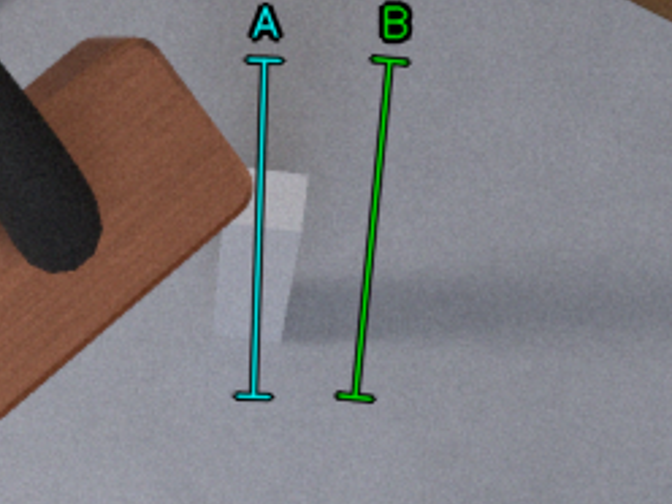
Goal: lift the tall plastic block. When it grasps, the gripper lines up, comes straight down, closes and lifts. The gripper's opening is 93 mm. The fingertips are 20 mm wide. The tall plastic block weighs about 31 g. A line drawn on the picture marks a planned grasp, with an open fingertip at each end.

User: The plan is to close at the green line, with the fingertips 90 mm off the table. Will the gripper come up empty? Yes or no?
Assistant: Yes
